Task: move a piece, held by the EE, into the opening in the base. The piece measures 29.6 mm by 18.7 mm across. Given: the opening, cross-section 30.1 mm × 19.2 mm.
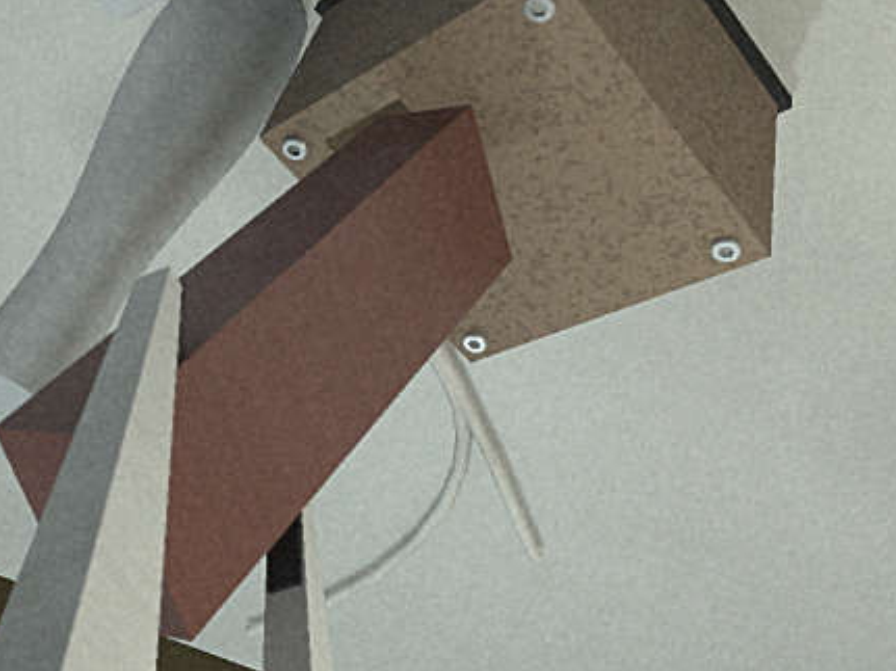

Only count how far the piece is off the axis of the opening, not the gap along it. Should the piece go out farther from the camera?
Yes

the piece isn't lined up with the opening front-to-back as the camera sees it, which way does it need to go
back, away from the camera

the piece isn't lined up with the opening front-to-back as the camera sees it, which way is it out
forward, toward the camera

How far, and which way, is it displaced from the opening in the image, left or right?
7 mm right

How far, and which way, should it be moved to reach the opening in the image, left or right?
7 mm left

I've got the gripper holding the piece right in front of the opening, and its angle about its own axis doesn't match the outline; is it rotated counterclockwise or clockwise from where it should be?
It's rotated 18° clockwise from where it should be.

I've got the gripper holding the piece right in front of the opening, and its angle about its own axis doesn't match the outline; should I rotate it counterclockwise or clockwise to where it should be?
Rotate it 18° counterclockwise.

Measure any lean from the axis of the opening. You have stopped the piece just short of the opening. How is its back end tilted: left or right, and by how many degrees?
Left, 16°

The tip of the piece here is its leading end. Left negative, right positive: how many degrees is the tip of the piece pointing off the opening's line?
16°

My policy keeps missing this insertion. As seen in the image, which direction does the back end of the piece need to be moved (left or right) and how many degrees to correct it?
Right, 16 degrees

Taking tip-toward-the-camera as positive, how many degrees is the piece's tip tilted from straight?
-7 degrees

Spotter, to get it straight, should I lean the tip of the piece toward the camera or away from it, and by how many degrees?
Toward the camera, 7°

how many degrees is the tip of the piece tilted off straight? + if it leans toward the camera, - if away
-7°
